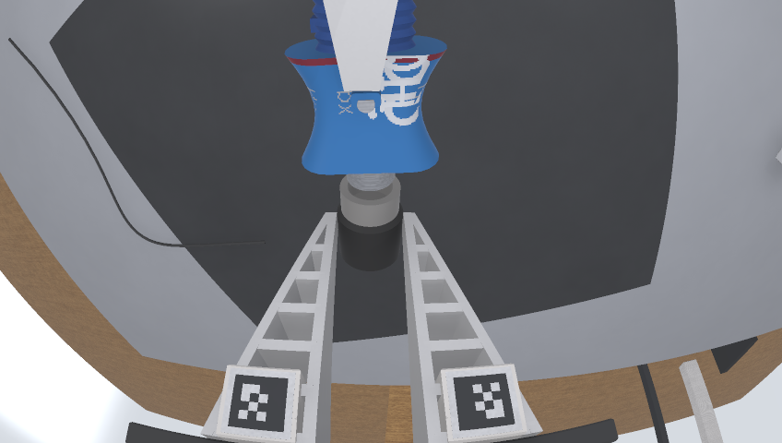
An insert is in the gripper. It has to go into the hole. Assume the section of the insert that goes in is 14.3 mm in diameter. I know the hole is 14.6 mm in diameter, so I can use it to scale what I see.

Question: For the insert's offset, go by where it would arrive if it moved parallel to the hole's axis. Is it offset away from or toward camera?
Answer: Toward
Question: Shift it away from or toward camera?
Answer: Away
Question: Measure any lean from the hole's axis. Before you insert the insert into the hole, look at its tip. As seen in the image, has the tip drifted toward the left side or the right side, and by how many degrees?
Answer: The right side, 3 degrees
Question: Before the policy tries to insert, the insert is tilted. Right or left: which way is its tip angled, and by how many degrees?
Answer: Right, 3 degrees
